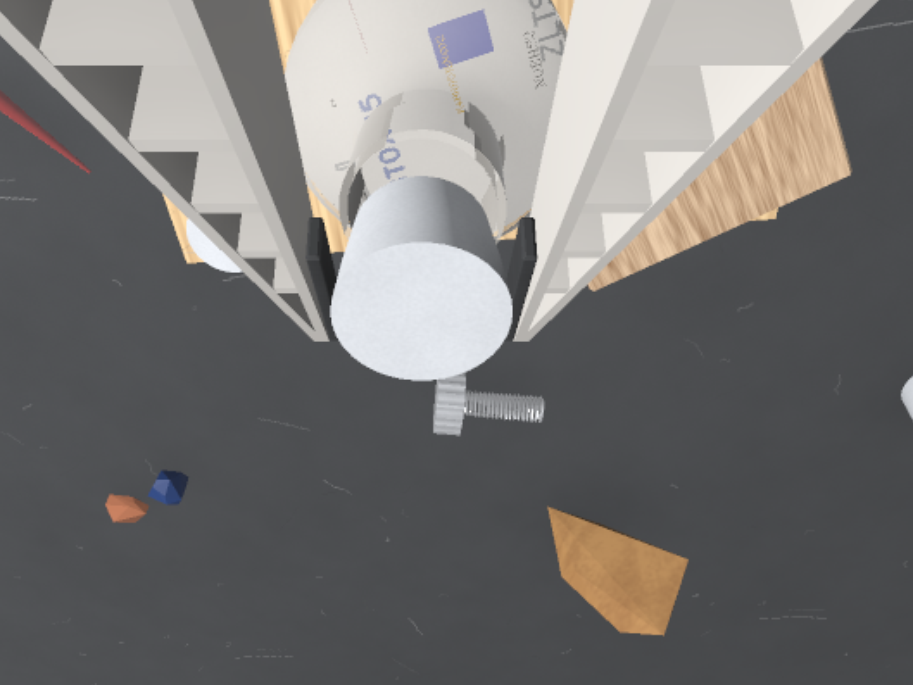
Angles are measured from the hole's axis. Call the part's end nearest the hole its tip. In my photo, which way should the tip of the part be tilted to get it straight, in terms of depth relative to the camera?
Away from the camera

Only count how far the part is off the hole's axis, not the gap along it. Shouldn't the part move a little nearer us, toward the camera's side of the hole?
Yes

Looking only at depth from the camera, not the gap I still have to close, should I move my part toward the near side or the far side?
Toward the near side.

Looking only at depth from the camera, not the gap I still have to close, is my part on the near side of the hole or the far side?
It's on the far side.

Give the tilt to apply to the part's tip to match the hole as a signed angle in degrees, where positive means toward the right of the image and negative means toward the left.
+3°
